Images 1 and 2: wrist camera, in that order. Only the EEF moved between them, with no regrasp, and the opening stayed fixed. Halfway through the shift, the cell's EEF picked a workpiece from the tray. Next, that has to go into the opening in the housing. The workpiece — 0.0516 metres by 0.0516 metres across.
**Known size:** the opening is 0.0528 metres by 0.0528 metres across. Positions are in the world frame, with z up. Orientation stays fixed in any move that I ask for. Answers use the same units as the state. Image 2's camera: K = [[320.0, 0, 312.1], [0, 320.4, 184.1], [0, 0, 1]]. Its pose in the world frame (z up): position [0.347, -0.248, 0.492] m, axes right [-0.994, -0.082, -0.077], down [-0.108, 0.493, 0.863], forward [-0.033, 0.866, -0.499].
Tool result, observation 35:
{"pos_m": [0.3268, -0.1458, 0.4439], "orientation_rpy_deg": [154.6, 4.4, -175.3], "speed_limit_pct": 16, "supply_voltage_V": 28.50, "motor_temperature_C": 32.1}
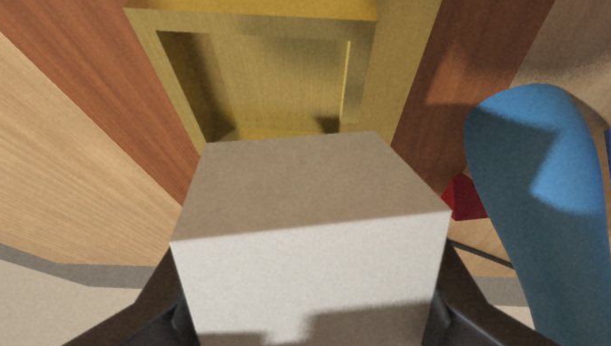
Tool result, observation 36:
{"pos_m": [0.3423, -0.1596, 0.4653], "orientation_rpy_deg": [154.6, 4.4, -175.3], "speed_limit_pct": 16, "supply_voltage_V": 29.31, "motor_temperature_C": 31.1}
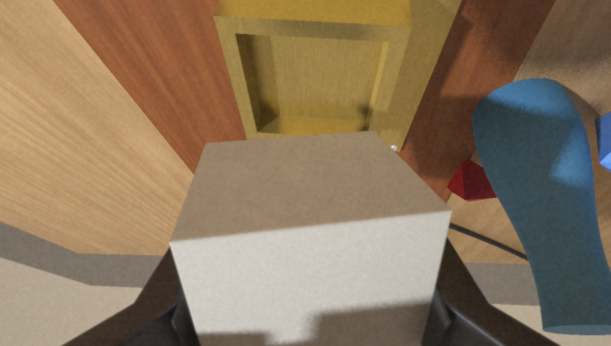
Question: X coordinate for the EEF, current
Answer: 0.3423

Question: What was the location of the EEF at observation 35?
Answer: [0.3268, -0.1458, 0.4439]

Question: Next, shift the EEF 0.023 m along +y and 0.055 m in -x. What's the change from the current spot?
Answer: [-0.0550, 0.0230, 0.0000]

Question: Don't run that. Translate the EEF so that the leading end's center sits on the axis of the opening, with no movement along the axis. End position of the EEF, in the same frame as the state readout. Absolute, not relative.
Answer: [0.3414, -0.1636, 0.4653]
